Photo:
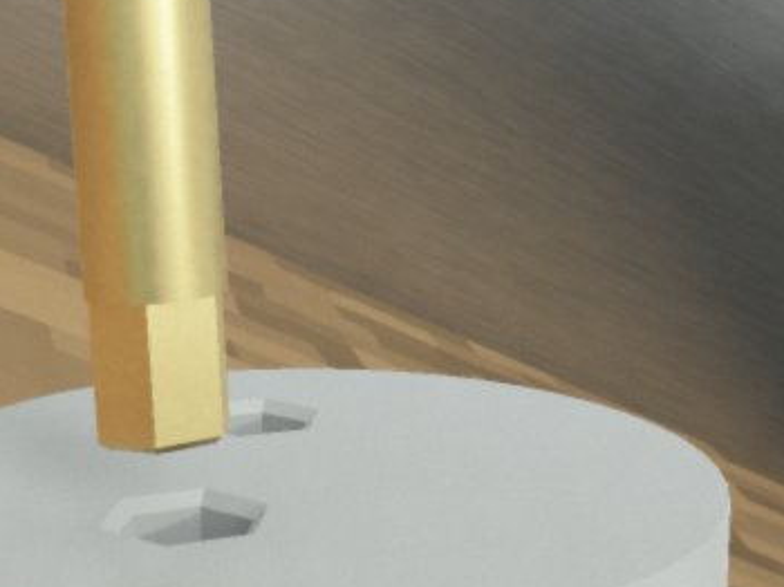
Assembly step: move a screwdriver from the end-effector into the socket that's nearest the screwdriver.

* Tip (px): (165, 438)
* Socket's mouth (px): (185, 515)
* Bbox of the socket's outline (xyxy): [116, 493, 252, 539]
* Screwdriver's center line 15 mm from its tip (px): (151, 219)
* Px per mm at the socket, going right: 14.6
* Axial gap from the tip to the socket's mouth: 6 mm
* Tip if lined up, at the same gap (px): (185, 432)
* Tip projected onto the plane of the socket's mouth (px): (165, 522)
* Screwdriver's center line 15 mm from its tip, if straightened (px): (165, 220)
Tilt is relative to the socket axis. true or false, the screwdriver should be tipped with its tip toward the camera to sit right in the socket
false
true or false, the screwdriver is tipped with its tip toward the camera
true
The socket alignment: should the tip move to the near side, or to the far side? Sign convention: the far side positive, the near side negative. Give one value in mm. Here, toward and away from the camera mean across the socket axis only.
1
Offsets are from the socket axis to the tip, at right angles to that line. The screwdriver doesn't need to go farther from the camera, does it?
Yes, it does.
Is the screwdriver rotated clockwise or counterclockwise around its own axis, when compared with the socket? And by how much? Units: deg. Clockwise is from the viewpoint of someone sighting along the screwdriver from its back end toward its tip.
Counterclockwise, 6 degrees
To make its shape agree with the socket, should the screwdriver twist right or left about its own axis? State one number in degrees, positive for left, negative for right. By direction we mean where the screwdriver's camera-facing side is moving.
6
